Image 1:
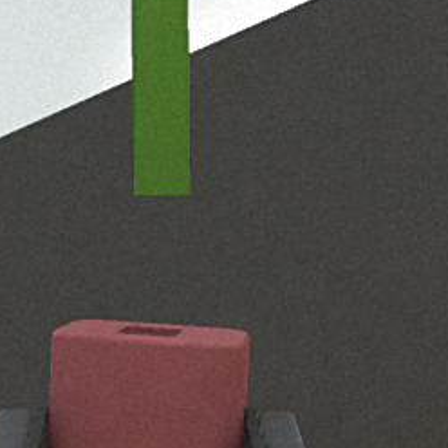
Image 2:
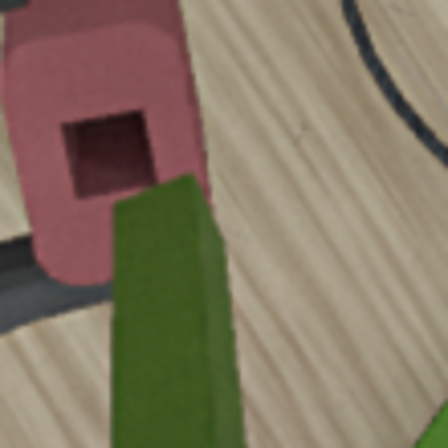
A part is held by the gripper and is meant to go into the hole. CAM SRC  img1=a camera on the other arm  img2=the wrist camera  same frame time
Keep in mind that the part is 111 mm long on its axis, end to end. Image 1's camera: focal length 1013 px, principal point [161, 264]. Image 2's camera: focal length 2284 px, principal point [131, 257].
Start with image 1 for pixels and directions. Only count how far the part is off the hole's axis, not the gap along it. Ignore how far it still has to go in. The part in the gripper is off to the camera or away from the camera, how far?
Away from the camera, 6.7 mm.
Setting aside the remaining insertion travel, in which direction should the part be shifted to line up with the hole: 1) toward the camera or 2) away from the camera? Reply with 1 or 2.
1
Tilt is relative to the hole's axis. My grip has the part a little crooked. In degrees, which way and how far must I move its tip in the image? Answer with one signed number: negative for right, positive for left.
3°
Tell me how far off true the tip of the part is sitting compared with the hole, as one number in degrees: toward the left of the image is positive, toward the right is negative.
-3°
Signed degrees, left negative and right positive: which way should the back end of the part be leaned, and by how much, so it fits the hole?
+3°
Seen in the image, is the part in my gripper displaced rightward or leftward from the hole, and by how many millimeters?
Rightward, 0.7 mm
